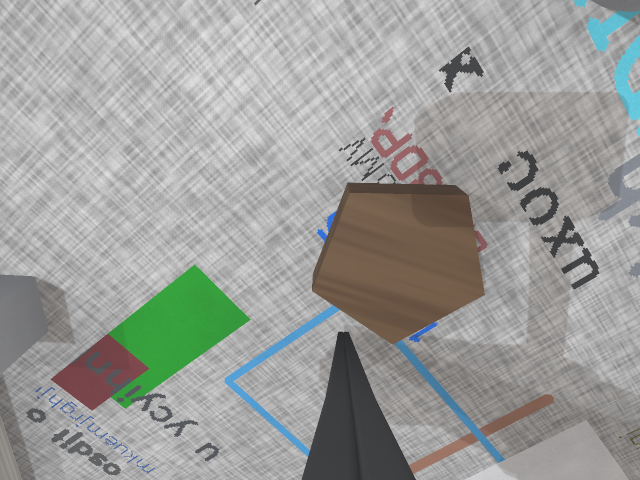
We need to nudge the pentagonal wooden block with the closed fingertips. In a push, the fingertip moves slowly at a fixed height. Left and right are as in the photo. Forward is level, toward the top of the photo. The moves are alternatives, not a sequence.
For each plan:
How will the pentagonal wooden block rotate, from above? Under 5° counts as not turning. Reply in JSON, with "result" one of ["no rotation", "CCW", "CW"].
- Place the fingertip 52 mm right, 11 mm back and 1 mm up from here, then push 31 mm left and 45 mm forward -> {"result": "no rotation"}
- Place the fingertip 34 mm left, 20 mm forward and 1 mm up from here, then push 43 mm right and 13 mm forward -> {"result": "no rotation"}
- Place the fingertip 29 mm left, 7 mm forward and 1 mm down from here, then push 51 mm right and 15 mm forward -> {"result": "CCW"}
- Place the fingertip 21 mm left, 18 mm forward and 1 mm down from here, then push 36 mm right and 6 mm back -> {"result": "CCW"}
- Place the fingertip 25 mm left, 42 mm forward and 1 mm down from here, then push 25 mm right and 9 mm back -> {"result": "CCW"}
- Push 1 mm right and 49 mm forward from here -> {"result": "CW"}
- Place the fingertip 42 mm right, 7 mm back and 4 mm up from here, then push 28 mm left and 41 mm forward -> {"result": "CW"}
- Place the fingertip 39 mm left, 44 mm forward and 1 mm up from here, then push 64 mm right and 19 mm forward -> {"result": "CW"}
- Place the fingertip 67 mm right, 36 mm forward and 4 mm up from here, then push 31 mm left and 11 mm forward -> {"result": "CCW"}
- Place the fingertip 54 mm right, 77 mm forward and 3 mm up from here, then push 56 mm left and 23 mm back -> {"result": "CCW"}
